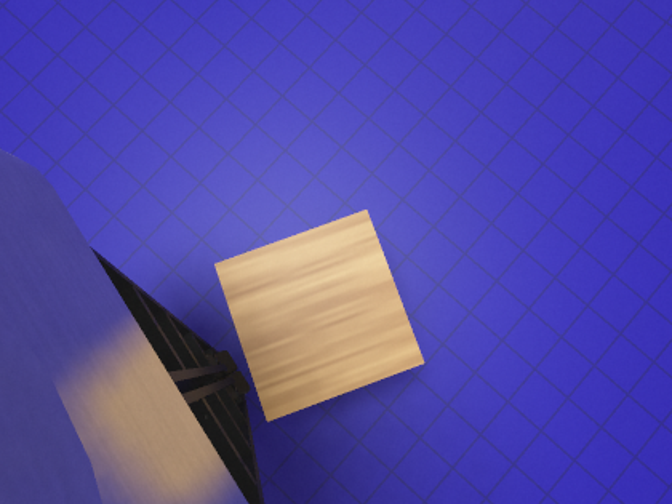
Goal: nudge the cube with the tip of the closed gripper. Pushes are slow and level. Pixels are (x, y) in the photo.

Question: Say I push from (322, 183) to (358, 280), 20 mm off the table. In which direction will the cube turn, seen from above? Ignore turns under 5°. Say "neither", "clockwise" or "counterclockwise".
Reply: clockwise
